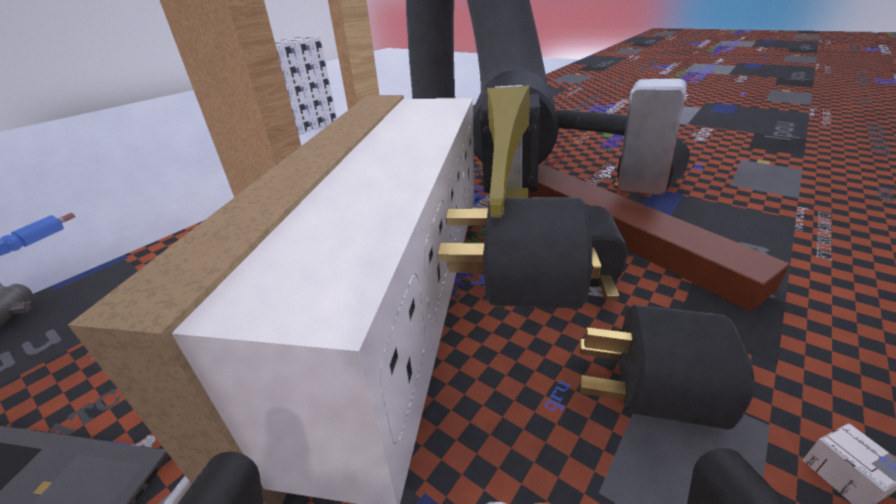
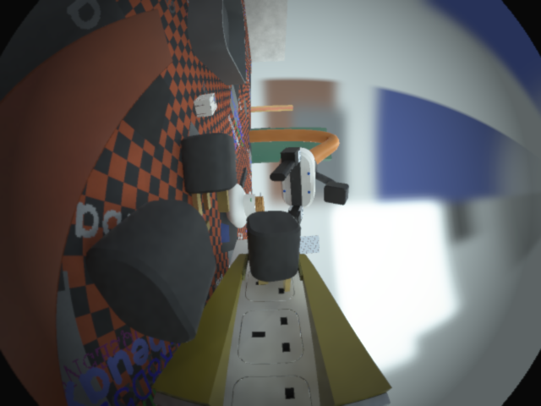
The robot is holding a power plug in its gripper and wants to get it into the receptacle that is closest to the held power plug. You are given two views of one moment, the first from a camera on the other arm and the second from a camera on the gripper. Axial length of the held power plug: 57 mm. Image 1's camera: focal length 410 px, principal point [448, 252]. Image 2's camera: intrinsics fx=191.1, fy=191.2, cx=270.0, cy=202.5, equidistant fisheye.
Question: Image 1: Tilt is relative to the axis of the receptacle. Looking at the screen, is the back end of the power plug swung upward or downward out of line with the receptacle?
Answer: upward

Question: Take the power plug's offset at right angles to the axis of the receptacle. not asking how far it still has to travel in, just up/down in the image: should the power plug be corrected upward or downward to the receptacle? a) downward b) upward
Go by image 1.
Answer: a
